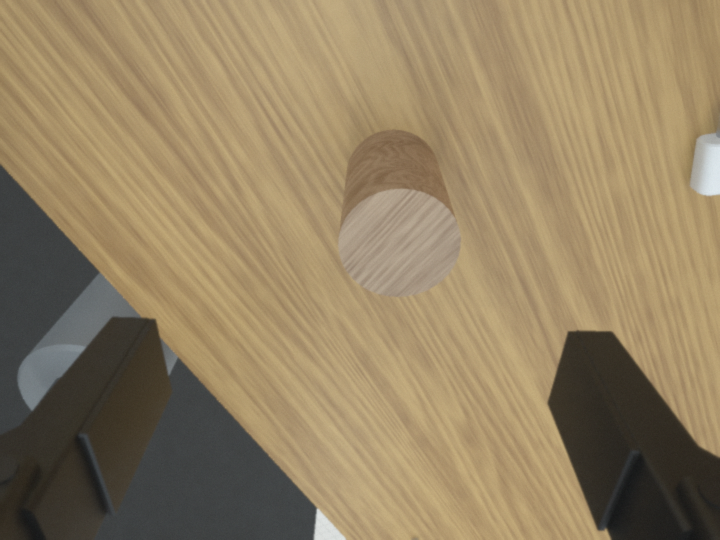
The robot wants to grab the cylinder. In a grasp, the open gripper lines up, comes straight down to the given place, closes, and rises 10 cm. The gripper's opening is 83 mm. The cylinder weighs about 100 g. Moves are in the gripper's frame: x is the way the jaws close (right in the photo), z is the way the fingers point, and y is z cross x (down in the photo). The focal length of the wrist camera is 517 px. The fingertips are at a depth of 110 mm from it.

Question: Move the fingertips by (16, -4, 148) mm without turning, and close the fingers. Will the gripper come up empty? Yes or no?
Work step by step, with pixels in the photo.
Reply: Open fingertips: (309, 134) and (493, 139)
Their height above the table: 44 mm
Way in: clear.
The fingers overlap it by 39 mm from their tips.
They meet a corner or a slope.
That's too steep for friction to hold.
Answer: Yes
